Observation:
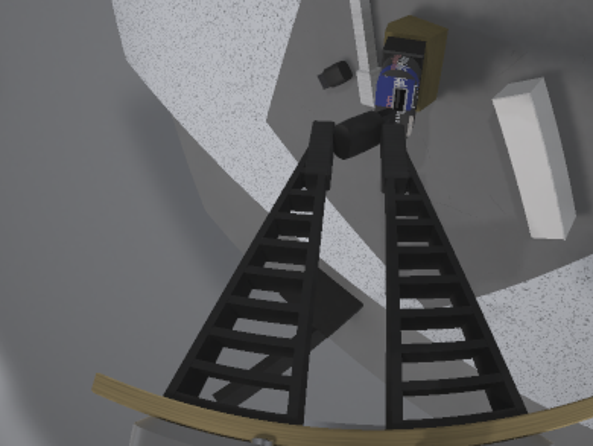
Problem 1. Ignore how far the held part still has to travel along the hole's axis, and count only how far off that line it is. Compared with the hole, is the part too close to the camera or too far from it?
Too far
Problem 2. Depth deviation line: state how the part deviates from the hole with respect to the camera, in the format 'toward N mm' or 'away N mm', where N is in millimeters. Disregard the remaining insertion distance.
away 5.8 mm
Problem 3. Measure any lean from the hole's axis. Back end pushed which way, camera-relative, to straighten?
Away from the camera.
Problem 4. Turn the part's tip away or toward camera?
toward
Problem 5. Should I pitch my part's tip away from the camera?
No.
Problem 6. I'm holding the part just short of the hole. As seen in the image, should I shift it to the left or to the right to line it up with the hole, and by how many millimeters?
To the right, 1.4 mm
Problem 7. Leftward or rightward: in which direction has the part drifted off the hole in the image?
Leftward
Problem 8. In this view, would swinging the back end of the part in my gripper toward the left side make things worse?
Yes
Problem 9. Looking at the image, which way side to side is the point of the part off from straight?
Right
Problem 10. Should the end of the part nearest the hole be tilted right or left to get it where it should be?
left
